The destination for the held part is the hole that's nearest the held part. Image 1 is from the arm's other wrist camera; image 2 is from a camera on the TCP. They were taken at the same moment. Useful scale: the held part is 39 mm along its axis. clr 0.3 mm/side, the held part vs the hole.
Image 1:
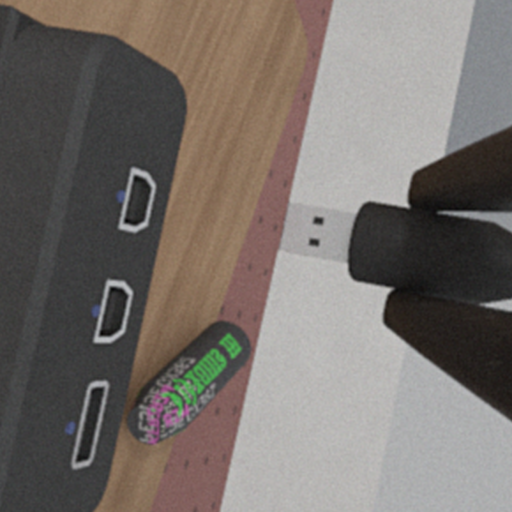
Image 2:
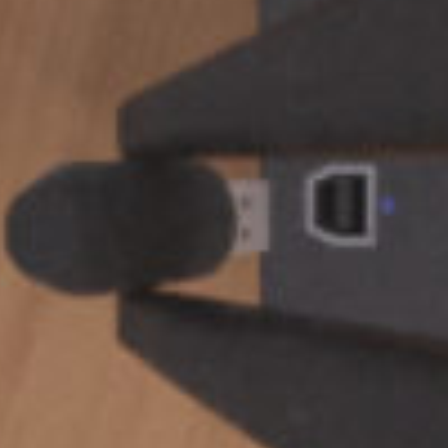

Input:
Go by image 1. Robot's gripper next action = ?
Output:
It's lined up and straight, so push it straight in.
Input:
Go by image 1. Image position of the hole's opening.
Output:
[138, 201]
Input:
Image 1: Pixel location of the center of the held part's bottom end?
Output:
[289, 228]
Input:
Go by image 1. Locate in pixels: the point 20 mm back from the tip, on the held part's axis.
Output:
[406, 248]
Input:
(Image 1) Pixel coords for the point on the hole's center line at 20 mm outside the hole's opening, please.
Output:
[247, 221]
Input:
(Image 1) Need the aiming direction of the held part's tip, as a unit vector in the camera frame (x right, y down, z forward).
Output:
[-0.97, -0.17, 0.19]
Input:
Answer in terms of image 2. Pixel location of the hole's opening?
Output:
[340, 204]
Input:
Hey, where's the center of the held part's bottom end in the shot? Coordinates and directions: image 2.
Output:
[241, 215]
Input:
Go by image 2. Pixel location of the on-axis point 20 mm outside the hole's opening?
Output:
[270, 211]
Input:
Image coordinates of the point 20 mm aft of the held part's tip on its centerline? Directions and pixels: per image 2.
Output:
[149, 223]
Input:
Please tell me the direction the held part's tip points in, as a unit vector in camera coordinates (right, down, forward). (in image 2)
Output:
[0.53, -0.02, 0.85]
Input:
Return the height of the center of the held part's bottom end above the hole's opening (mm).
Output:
27 mm
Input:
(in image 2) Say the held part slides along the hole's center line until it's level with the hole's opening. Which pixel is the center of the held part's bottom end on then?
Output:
[341, 205]
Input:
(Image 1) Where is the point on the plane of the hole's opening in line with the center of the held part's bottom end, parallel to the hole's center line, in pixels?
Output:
[138, 200]
